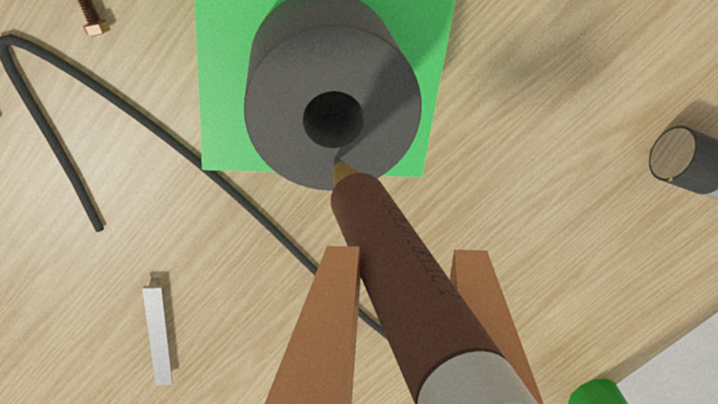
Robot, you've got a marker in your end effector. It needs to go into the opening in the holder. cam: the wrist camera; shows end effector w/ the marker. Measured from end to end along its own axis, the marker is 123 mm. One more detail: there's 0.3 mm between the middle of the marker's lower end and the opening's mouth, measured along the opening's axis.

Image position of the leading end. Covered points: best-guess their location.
(336, 159)
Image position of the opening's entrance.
(333, 120)
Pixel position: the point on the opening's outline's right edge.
(364, 114)
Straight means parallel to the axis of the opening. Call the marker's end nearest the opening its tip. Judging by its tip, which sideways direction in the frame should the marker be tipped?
Right
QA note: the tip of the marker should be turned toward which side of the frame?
Right
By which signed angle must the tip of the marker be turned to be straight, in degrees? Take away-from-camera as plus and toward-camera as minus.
-8°
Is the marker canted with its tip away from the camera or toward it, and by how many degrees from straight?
Tip away from the camera, 8°
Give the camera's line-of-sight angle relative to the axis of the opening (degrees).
24°
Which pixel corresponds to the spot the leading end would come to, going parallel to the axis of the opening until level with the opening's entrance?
(336, 159)
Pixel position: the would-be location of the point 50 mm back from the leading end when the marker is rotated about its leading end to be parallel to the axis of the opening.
(354, 252)
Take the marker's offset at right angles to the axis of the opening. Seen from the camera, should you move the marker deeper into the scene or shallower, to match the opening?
Shallower
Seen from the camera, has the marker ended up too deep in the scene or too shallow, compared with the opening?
Too deep
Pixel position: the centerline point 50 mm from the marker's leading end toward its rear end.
(371, 223)
